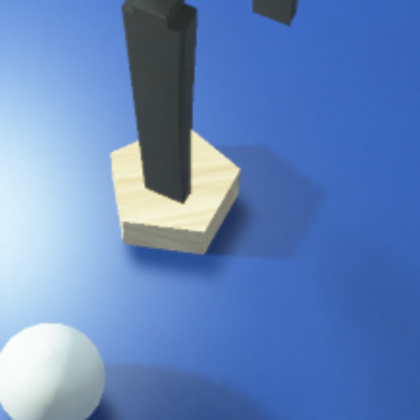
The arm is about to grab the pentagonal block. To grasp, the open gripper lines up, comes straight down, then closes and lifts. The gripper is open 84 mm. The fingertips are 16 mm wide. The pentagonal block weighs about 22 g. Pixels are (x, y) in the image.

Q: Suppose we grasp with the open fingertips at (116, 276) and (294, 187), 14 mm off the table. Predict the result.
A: A finger catches its edge, and pushes it aside.
